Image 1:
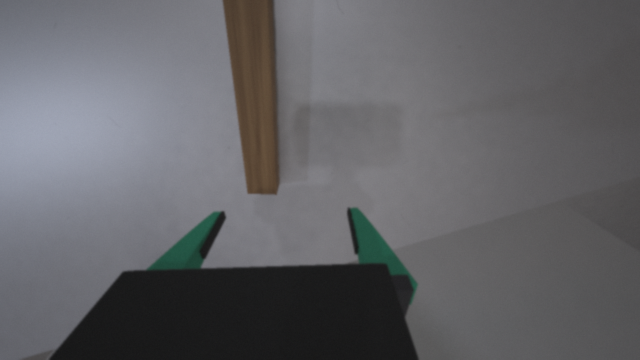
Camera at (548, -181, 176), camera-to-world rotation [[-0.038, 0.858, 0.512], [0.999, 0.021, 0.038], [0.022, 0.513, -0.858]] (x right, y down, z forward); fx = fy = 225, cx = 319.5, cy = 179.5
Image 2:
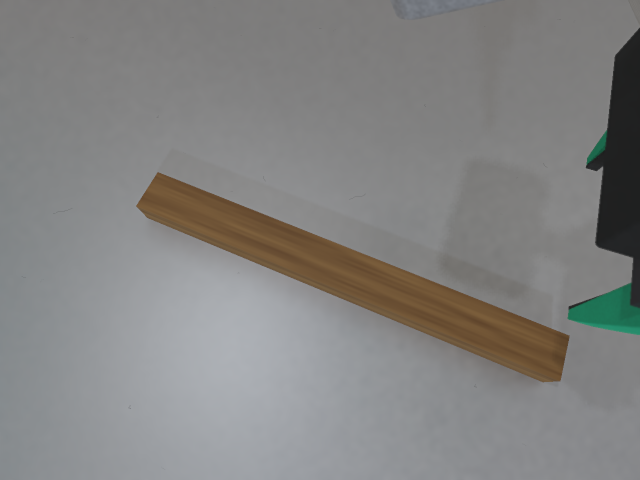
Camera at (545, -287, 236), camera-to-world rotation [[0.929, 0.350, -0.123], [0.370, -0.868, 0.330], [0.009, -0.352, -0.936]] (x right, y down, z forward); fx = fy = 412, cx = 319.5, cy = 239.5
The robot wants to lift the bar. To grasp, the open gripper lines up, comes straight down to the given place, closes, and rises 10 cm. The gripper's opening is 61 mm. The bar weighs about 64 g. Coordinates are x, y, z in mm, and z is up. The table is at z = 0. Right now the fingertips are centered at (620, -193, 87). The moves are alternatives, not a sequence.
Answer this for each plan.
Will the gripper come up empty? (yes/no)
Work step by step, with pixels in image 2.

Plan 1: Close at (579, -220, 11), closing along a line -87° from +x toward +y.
Open fingertips: (404, 353) and (430, 250)
Their height above the table: 11 mm
Way in: clear.
The fingers overlap it by 7 mm from their tips.
Width at the pads: 24 mm
Once gripped, the pads press on it head-on.
Weight: about 64 g
Center of mass: (340, 271), 46 mm horizontally from the middle of where it's gripped
The pads can hold that.
Answer: no

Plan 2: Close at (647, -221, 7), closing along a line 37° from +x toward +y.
Open fingertips: (484, 364) and (587, 334)
Their height above the table: 7 mm
Way in: clear.
The fingers overlap it by 10 mm from their tips.
They meet a corner or a slope.
That's too steep for friction to hold.
Answer: yes

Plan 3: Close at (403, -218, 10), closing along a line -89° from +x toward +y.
Open fingertips: (115, 235) and (165, 151)
Their height above the table: 10 mm
Way in: clear.
Between the pads: nothing. They close 4 mm to the side of it.
Answer: yes

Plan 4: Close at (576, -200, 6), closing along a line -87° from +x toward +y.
Open fingertips: (408, 318) and (433, 222)
Their height above the table: 6 mm
Way in: a finger hits the bar at (416, 317).
Answer: yes
